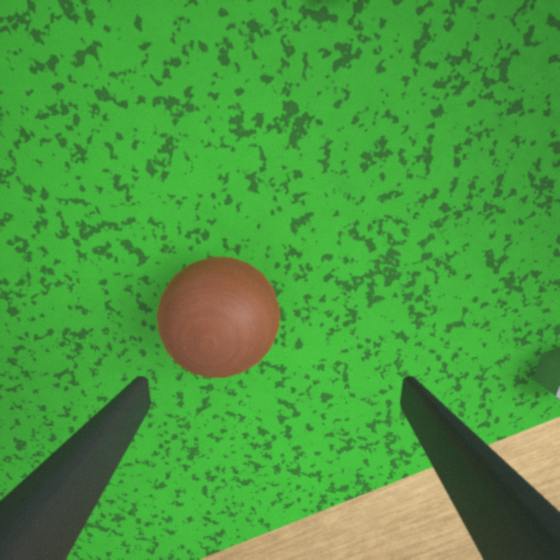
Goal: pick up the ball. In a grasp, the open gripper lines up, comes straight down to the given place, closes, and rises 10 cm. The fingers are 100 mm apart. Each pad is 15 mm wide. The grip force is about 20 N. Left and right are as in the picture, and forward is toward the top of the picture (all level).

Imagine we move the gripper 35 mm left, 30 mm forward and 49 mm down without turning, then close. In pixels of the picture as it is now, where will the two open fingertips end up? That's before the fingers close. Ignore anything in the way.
(115, 283) and (305, 284)

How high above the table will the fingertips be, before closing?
49 mm

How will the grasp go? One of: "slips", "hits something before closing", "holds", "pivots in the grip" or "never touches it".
slips
